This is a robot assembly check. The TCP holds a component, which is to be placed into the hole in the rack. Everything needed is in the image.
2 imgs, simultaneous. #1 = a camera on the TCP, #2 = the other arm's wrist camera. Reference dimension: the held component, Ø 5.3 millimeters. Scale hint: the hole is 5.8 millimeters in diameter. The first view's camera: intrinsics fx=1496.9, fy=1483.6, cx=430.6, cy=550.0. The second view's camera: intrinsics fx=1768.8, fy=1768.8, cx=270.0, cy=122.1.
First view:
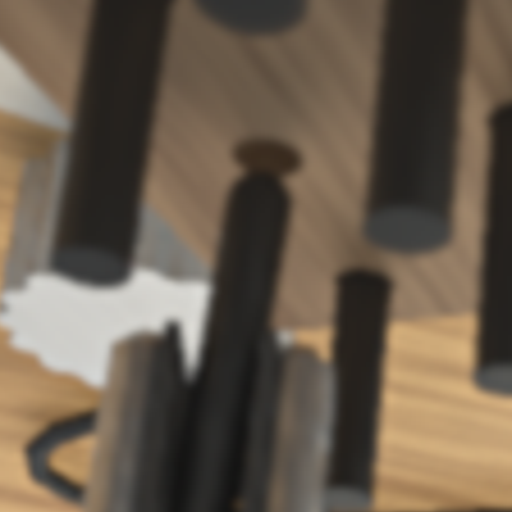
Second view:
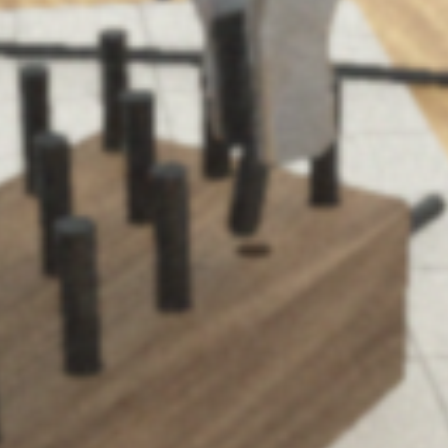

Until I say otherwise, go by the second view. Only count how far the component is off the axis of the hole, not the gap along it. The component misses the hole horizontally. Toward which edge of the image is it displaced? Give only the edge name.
left

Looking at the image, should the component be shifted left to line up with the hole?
No

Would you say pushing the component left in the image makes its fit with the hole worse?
Yes

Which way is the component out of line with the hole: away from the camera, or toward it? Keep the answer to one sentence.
It is out of line toward the camera.

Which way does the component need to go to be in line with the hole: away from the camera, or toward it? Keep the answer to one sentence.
It needs to go away from the camera.

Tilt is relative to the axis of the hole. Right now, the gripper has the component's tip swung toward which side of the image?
Left
